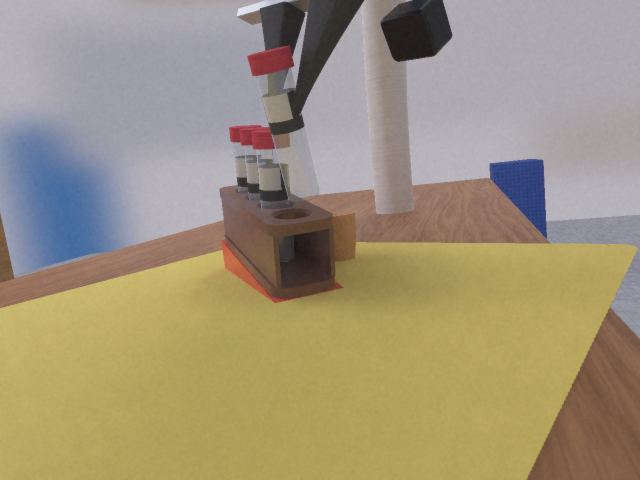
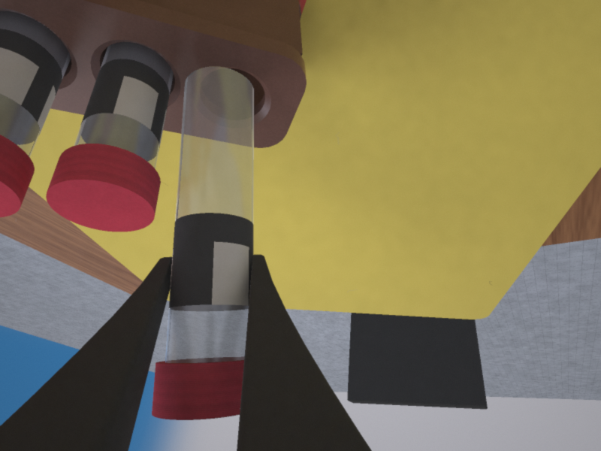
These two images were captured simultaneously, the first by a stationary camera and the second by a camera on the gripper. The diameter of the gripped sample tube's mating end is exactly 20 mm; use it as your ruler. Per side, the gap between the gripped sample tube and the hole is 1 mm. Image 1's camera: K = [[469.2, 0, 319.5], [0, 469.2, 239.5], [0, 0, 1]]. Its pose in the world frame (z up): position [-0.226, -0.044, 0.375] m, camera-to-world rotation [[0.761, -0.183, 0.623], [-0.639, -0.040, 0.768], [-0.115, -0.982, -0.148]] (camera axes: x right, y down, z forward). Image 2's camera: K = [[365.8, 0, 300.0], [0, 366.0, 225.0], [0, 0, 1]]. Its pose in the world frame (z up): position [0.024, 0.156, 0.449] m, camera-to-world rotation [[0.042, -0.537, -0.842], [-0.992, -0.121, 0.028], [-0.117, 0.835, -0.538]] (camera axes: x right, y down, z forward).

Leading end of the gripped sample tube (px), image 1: (304, 196)
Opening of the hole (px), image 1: (291, 213)
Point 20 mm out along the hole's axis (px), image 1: (289, 181)
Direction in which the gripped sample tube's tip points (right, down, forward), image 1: [0.21, 0.88, 0.43]
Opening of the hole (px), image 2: (232, 100)
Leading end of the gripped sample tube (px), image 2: (220, 87)
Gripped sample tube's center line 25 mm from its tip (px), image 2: (217, 164)
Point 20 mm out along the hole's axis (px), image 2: (229, 145)
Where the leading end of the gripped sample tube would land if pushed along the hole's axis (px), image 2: (221, 69)
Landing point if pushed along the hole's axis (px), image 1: (305, 209)

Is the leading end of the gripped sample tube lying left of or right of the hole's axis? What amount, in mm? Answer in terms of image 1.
8 mm right

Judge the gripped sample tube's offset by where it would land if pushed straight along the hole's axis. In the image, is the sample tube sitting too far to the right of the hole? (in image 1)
Yes

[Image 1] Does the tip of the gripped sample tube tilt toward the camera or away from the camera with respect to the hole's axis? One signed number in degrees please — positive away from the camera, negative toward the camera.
8

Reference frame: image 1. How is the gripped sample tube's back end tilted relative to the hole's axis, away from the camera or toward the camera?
Toward

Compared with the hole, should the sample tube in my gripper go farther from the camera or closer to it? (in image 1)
It should go closer to the camera.

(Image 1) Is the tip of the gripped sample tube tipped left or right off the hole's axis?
Right

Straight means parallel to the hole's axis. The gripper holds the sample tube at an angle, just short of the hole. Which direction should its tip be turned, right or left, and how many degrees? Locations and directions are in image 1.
Left, 10 degrees
